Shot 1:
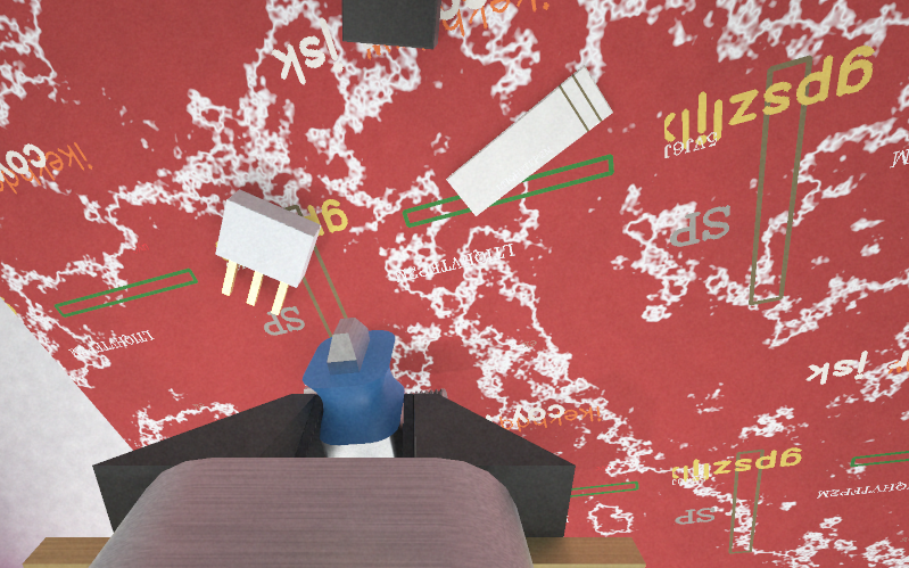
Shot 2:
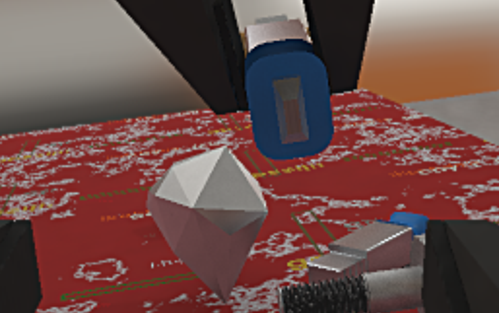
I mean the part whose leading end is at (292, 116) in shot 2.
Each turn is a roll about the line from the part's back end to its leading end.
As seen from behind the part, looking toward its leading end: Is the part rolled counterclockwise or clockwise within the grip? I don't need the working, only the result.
Counterclockwise

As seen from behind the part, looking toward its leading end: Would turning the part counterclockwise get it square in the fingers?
No
